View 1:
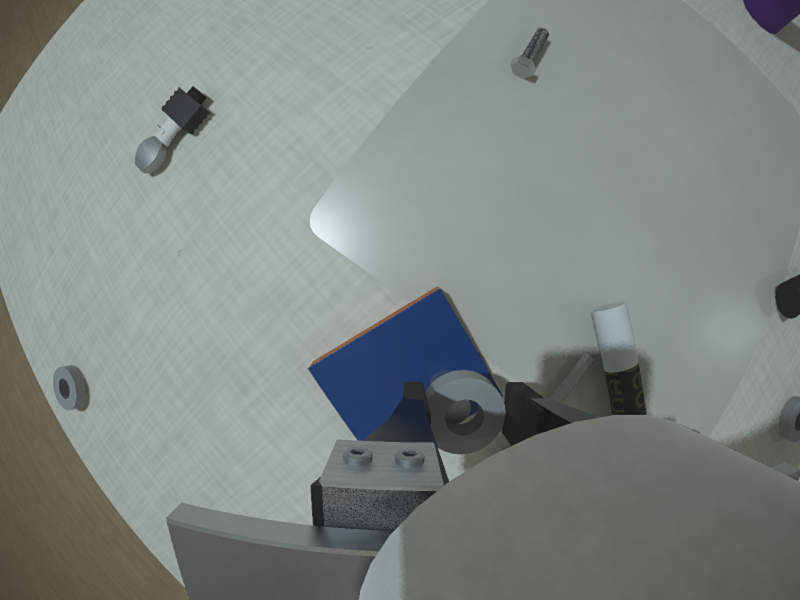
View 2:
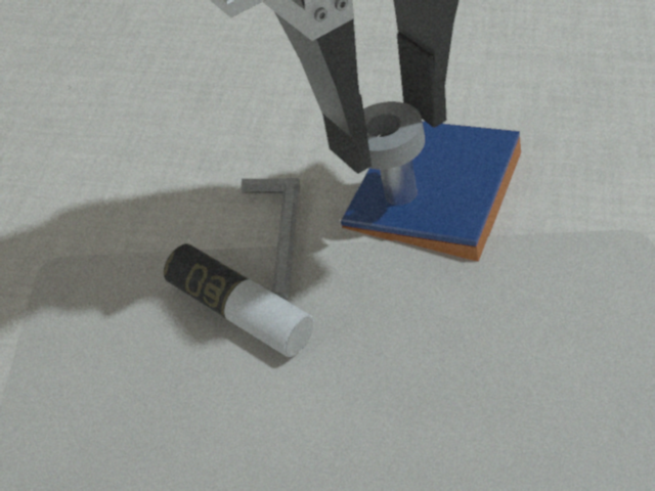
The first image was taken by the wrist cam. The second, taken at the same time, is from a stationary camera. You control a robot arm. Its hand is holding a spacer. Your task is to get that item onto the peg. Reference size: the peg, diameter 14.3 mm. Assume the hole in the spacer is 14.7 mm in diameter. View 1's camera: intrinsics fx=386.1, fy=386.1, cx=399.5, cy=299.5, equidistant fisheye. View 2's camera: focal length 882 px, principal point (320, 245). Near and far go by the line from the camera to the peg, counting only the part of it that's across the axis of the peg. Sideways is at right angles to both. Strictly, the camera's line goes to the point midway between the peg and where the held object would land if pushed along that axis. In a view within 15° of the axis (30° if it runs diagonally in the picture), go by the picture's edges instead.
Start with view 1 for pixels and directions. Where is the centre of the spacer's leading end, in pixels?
(460, 407)
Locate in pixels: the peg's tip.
(452, 408)
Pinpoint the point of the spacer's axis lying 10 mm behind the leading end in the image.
(464, 417)
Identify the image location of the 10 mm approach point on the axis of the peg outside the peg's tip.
(456, 418)
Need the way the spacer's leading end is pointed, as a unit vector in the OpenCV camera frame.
[-0.02, -0.11, 0.99]
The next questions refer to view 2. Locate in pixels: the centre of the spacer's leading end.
(387, 144)
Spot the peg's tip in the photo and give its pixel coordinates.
(392, 141)
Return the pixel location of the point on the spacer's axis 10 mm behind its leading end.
(383, 125)
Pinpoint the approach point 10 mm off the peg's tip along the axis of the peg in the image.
(388, 122)
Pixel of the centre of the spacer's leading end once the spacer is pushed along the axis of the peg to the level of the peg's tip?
(387, 145)
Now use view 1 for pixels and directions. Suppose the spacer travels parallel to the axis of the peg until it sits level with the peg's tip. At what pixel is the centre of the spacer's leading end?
(459, 406)
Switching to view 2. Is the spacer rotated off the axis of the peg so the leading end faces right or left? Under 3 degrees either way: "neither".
neither
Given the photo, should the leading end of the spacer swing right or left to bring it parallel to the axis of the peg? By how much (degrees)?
left, 1 degree
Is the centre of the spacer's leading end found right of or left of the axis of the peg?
left
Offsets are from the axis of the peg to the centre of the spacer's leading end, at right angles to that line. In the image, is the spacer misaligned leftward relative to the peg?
Yes
